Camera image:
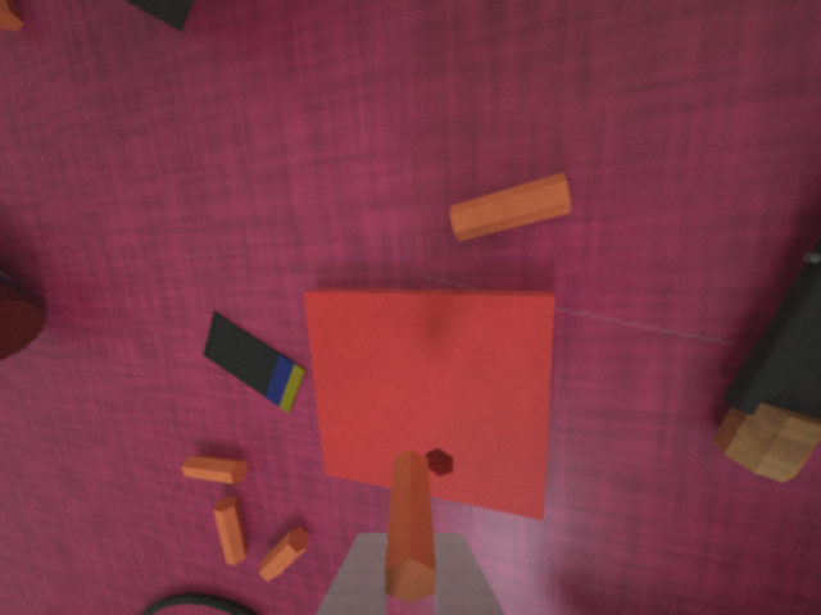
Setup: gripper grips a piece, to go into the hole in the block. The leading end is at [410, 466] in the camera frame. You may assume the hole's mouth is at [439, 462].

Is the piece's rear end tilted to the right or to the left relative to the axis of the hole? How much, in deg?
17° right
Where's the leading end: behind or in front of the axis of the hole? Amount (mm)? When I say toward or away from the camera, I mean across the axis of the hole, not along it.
12.1 mm in front
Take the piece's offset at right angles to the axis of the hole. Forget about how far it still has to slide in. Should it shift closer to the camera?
No
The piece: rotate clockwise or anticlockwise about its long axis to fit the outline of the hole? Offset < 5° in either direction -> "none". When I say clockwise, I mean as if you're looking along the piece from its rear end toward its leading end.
none
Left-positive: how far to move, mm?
-5.9 mm
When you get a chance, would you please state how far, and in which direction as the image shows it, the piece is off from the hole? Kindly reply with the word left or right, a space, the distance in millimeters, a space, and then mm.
left 5.9 mm
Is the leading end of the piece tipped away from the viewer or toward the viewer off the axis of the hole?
Away
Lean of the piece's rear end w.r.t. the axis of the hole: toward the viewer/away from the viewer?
Toward
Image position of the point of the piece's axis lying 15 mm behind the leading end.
[410, 526]
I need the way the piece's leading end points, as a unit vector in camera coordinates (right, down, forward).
[0.00, -0.23, 0.97]
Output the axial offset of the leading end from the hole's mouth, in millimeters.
19.8
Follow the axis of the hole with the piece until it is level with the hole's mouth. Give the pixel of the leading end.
[433, 418]
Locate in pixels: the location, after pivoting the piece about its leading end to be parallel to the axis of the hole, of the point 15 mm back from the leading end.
[383, 523]
